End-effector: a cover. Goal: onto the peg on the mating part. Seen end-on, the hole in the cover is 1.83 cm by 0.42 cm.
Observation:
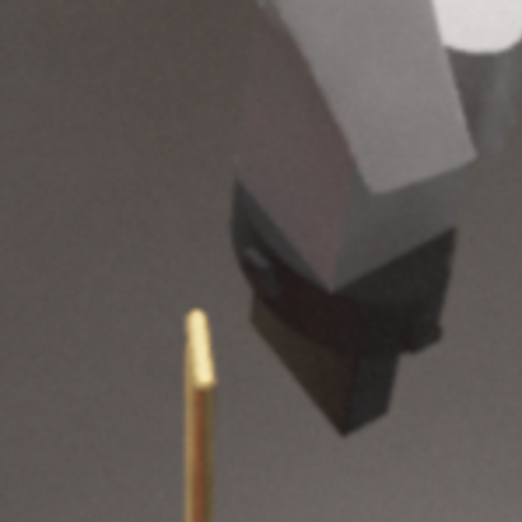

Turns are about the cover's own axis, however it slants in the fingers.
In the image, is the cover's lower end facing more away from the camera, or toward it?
Away
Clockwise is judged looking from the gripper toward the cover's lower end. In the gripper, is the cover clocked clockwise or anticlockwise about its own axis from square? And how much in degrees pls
31° anticlockwise
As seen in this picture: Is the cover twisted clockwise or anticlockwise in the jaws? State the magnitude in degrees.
31° anticlockwise
